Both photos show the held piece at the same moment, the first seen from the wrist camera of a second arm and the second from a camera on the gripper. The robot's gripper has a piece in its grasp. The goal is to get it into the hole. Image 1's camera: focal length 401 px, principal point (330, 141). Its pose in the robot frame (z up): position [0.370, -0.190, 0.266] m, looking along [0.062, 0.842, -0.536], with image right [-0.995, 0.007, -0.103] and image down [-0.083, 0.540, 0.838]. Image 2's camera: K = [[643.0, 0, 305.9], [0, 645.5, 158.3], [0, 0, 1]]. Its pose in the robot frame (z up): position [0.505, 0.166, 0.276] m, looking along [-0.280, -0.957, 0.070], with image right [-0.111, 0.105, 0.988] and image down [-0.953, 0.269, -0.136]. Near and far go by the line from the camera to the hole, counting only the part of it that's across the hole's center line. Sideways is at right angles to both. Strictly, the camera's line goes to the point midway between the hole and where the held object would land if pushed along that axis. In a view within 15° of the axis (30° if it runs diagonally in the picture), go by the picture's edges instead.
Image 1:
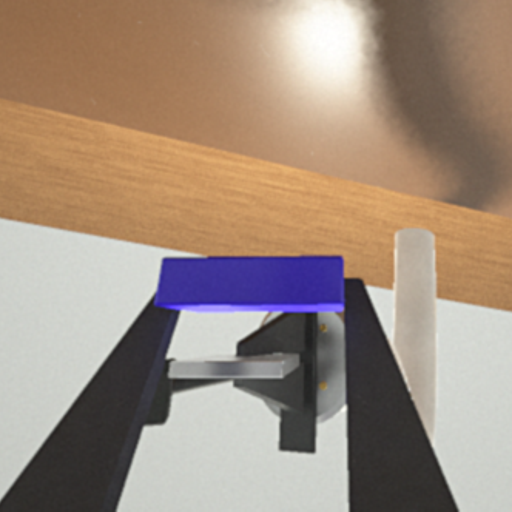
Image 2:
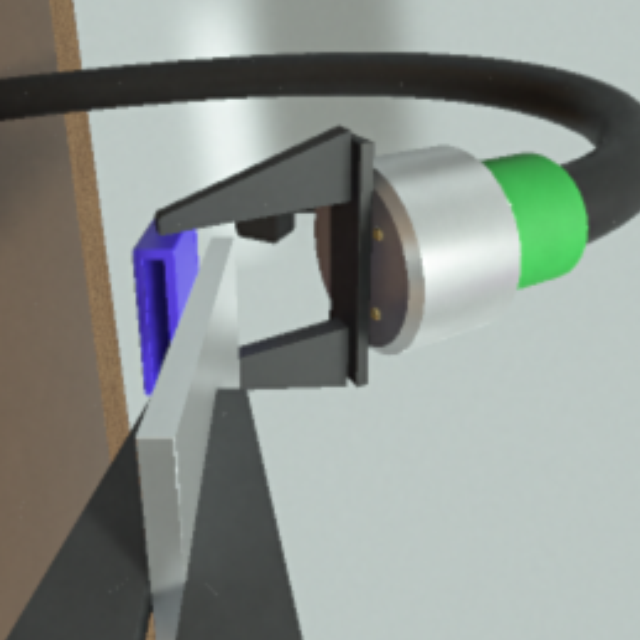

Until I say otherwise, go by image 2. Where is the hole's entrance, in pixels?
(158, 325)

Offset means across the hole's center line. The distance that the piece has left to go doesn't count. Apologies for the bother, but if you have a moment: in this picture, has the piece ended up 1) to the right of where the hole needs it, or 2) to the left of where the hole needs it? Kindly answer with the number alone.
1

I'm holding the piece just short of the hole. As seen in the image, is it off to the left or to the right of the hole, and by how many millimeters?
To the right, 18 mm

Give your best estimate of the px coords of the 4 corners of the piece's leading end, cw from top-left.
(211, 236), (234, 236), (240, 388), (219, 388)

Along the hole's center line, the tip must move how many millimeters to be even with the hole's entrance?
30 mm

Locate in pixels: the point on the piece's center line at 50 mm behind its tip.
(194, 441)

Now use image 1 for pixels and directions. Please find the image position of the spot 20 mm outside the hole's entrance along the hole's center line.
(277, 296)

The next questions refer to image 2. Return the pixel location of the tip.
(226, 314)

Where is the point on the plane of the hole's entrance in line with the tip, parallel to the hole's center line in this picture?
(239, 267)

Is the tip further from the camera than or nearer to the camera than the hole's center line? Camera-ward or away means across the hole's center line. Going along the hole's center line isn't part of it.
Nearer

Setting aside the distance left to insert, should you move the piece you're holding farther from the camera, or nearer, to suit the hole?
Farther

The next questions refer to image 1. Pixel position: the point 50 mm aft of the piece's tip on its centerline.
(249, 362)

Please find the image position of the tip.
(225, 369)

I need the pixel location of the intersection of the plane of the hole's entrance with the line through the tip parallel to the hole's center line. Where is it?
(204, 376)

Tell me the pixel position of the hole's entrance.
(270, 291)

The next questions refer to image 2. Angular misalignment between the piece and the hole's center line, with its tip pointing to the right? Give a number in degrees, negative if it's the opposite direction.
-1

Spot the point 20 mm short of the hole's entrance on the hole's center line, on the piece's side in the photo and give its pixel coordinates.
(142, 360)

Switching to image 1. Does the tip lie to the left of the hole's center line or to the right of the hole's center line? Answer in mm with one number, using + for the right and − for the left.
-21

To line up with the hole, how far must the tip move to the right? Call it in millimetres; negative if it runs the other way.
+21
